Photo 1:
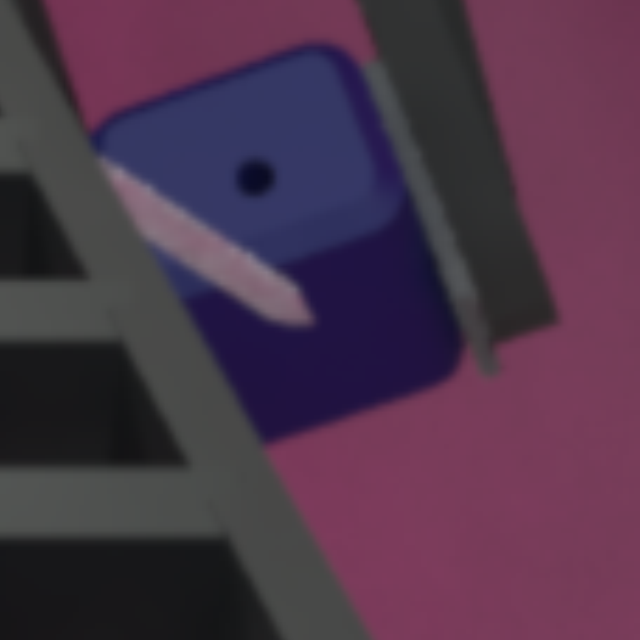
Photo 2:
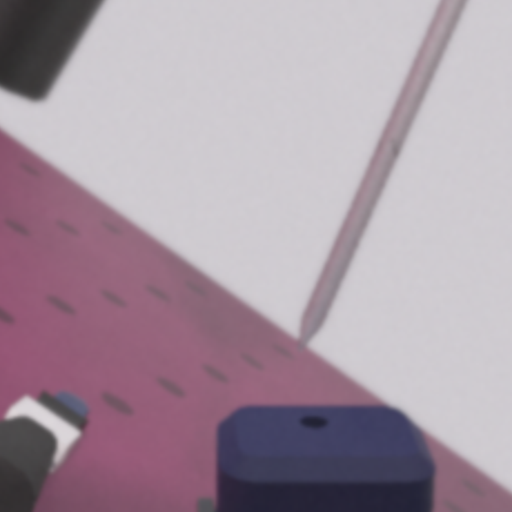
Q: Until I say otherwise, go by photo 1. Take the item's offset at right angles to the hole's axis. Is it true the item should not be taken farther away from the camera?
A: No

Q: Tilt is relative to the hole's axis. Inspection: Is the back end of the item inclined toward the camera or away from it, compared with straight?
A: The back end is inclined 8° away from the camera.

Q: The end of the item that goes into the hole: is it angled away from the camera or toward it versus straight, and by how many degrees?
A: Toward the camera, 8°

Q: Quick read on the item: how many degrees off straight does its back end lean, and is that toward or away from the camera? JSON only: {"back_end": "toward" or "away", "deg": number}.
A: {"back_end": "away", "deg": 8}

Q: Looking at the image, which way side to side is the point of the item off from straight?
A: Right

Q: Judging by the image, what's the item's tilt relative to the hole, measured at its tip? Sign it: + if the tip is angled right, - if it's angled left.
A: 19°
